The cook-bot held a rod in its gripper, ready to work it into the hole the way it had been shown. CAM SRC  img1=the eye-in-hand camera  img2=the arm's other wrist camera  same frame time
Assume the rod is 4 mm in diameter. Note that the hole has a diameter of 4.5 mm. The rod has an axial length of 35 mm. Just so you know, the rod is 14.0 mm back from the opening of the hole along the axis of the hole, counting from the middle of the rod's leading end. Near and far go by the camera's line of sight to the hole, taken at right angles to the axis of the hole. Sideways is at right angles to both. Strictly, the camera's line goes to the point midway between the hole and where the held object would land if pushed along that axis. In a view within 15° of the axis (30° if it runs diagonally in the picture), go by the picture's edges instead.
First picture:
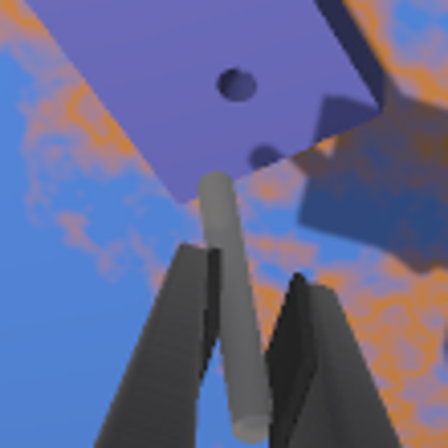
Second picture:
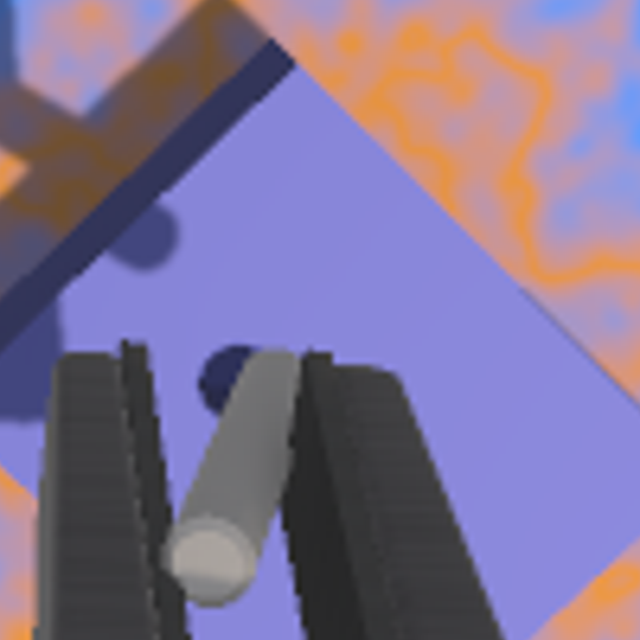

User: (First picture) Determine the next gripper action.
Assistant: Tilt the rod's back end 14° left and 3° closer to the camera, pivoting on its leading end. Move the rod 4.1 mm closer to the camera. Then push it straight in.
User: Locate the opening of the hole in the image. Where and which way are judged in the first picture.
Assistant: (236, 86)
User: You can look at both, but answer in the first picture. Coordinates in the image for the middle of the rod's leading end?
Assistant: (214, 182)
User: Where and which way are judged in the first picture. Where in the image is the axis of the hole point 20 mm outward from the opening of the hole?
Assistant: (215, 184)
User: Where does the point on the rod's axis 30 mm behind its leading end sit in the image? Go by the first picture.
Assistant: (248, 392)
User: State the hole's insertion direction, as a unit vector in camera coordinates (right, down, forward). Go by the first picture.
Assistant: [0.11, -0.61, 0.79]
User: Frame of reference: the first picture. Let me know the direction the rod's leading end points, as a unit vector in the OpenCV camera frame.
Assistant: [-0.12, -0.68, 0.72]
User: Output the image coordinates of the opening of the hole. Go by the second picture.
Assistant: (238, 383)
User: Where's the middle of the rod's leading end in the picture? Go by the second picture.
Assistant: (277, 382)
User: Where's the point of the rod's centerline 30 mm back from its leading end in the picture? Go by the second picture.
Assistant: (219, 535)
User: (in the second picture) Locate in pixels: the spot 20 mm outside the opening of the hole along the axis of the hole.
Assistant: (295, 490)
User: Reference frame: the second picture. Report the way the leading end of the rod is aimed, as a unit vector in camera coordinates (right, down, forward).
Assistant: [0.25, -0.13, 0.96]
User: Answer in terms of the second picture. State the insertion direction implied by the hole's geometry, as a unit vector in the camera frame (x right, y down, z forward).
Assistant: [0.01, -0.18, 0.98]
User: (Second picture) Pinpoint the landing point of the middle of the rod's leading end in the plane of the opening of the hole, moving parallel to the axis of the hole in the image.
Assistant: (238, 316)
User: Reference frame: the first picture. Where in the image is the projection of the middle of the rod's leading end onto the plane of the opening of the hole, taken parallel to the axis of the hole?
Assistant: (229, 115)
